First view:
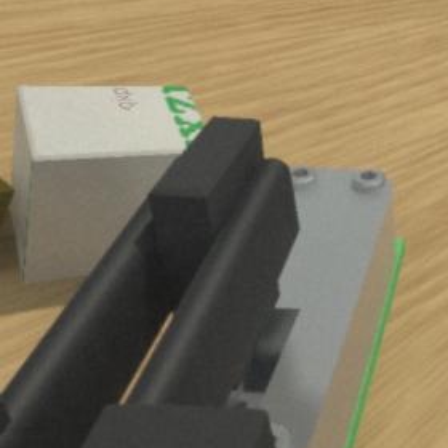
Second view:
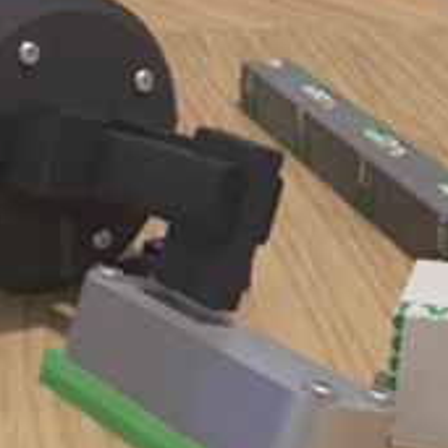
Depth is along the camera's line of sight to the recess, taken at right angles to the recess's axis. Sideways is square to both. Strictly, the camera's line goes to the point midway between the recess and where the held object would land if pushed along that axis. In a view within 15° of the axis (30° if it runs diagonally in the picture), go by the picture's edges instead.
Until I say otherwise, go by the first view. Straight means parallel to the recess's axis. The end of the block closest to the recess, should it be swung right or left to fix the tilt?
It should be swung right.
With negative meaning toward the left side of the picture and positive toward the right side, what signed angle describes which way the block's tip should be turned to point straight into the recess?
+1.7°
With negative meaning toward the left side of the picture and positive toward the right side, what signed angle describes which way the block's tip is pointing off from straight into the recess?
-1.7°
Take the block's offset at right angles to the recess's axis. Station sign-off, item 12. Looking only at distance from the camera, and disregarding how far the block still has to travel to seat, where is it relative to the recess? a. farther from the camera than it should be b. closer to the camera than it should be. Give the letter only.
a
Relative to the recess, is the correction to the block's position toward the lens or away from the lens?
Toward the lens
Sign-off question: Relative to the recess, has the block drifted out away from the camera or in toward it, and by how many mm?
Out away from the camera, 1 mm
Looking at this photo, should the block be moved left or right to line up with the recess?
It should be moved right.
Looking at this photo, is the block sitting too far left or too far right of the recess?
It's sitting too far left.
